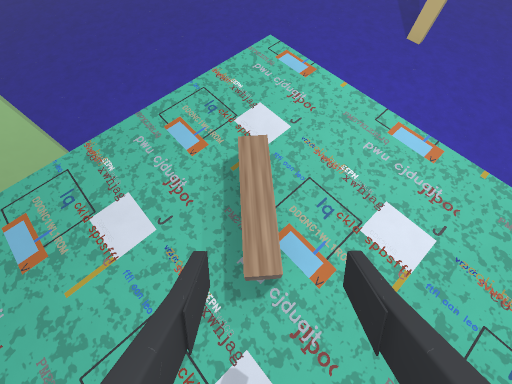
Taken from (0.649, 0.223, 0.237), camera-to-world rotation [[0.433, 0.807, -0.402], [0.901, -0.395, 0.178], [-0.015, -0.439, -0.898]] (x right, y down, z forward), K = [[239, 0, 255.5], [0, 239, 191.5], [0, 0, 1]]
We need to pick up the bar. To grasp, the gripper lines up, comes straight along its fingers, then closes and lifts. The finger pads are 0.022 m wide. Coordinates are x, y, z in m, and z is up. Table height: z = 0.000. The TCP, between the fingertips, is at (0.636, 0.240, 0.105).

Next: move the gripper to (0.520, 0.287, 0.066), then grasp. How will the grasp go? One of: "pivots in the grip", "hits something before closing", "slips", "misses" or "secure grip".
misses
